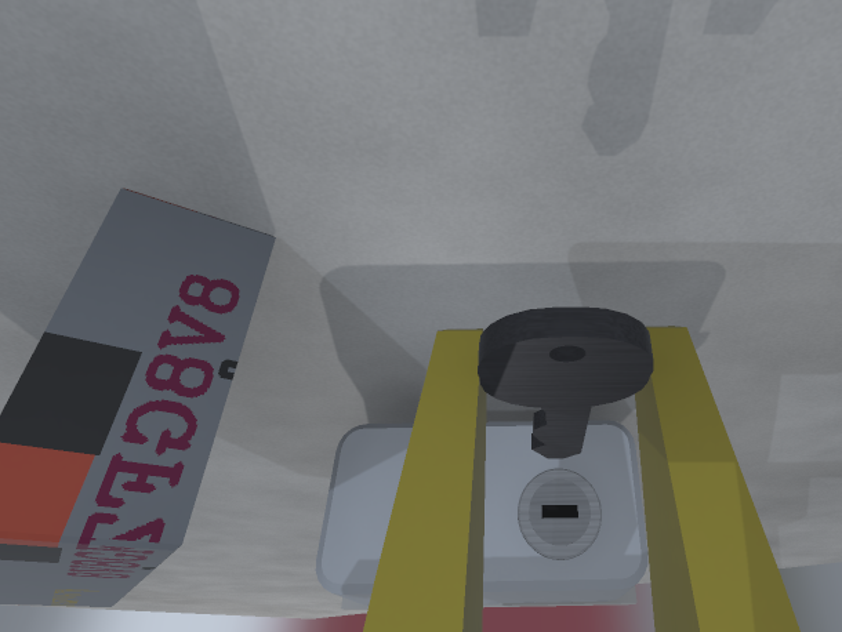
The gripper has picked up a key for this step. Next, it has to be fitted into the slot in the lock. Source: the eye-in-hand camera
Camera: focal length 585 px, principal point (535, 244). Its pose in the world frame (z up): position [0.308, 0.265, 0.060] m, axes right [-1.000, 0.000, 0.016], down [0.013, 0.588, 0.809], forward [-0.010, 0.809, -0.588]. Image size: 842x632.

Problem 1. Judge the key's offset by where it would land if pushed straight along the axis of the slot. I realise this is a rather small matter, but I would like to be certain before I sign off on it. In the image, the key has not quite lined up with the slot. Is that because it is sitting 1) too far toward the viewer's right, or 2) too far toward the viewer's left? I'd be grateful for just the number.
2
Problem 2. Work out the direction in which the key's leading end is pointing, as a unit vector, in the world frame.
[0.00, 1.00, 0.00]
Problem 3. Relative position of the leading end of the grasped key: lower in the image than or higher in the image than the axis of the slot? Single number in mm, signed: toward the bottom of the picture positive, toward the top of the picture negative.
-0.3
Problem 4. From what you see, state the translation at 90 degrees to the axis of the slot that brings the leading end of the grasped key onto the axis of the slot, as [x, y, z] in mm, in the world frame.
[-2.2, 0.0, 0.3]
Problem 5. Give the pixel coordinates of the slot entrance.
(559, 511)
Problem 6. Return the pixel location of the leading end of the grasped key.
(555, 451)
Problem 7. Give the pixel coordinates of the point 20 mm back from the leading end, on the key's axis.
(559, 407)
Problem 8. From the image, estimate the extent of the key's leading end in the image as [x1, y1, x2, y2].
[547, 443, 562, 459]
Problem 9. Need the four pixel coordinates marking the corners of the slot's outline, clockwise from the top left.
(541, 505), (577, 504), (578, 517), (541, 518)
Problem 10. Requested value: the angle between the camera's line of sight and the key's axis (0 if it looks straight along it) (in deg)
17
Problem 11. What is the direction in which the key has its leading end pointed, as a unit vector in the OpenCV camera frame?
[0.00, 0.59, 0.81]
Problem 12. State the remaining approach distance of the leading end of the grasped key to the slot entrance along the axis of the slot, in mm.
Can't tell exactly from nearly end-on: probably 41 to 57 mm. A look from the side would settle it.
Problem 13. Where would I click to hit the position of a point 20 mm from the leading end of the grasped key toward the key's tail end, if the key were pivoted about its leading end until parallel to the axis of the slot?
(559, 407)
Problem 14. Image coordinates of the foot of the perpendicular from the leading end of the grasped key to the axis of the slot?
(568, 452)
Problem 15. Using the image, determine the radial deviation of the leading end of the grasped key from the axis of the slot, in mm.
2.2
